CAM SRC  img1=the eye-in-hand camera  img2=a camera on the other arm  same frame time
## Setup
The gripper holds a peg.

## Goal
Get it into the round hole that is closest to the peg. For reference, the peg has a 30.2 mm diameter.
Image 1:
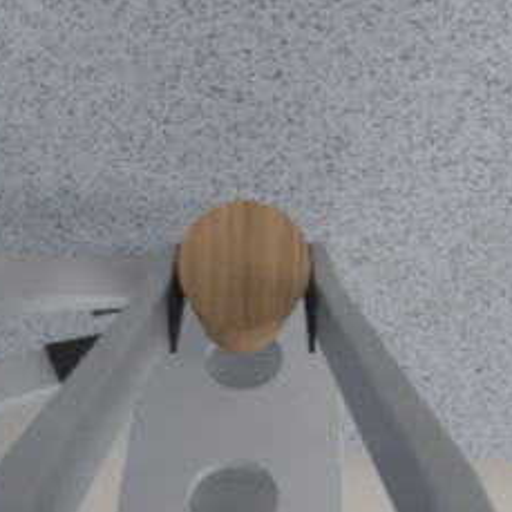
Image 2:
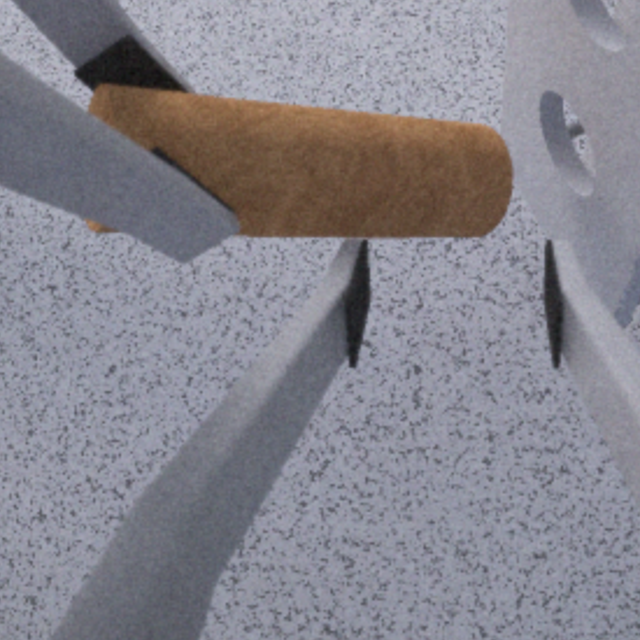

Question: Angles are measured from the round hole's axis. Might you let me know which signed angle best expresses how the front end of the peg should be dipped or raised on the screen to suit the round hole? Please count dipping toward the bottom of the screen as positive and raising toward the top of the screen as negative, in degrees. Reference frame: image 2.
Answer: -18°
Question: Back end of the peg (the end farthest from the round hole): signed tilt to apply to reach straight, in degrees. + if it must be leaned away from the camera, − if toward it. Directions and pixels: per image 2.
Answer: 28°
